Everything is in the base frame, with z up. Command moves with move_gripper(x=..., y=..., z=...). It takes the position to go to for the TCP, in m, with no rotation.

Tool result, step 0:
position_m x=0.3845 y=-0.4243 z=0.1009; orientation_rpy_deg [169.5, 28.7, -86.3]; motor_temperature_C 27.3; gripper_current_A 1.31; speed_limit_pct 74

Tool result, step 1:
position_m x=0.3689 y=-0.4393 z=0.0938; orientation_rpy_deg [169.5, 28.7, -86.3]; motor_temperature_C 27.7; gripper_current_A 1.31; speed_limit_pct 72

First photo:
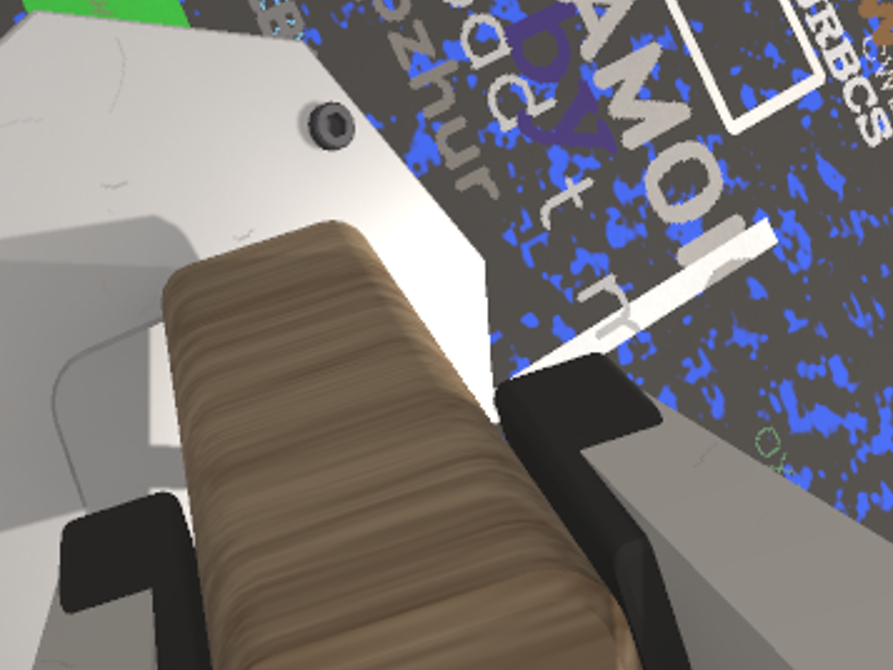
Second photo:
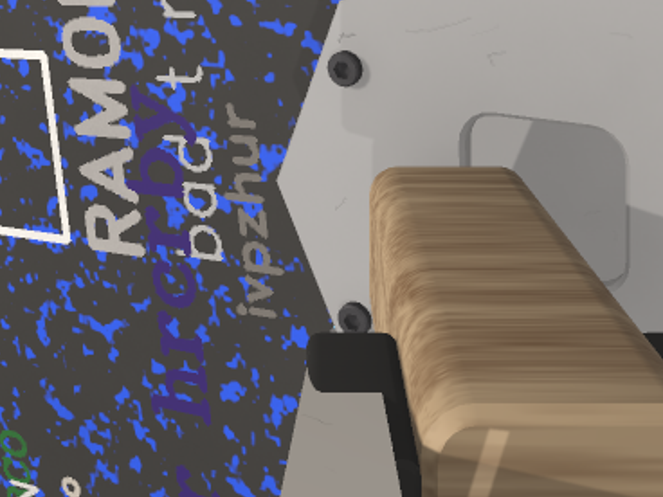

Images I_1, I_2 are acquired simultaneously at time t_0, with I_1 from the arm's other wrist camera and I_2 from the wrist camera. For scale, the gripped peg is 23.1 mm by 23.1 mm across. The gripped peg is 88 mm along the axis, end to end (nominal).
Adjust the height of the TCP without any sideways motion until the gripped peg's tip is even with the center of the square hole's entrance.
move_gripper(x=0.3689, y=-0.4393, z=0.0874)
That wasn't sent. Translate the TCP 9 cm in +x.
move_gripper(x=0.4589, y=-0.4393, z=0.0938)
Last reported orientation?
[169.5, 28.7, -86.3]
